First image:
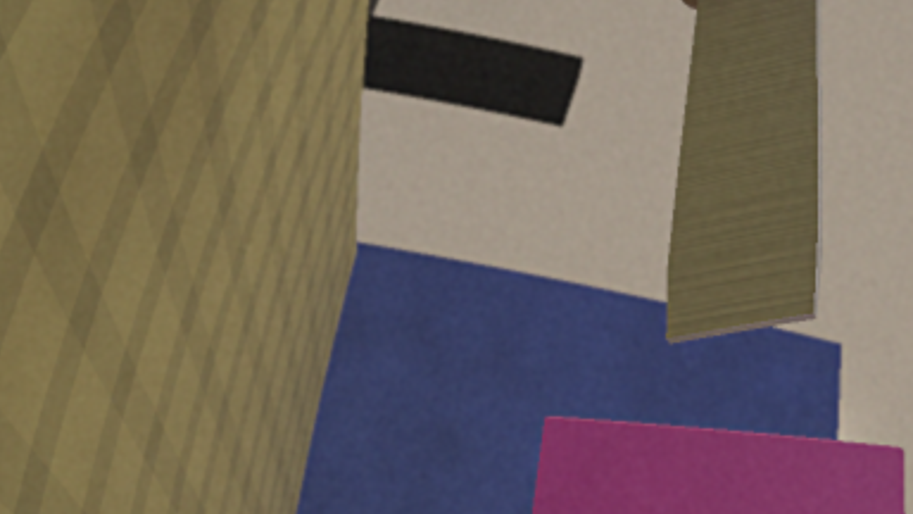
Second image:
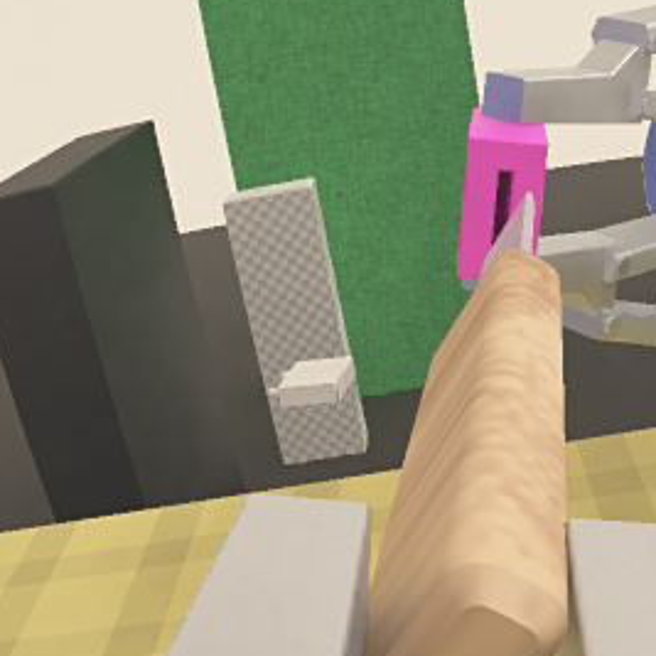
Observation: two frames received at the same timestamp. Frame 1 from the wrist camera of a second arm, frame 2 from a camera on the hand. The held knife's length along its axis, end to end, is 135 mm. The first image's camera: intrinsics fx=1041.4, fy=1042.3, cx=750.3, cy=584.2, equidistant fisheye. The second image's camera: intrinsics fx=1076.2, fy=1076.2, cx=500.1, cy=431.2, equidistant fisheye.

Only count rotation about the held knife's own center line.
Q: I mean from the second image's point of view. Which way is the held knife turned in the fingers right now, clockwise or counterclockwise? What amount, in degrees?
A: 26° clockwise
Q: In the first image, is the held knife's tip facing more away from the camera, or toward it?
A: Toward
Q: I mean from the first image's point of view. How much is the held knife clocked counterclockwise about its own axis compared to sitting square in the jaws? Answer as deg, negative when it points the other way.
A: 26
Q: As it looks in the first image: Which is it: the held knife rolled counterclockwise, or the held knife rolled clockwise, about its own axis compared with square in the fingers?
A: Counterclockwise
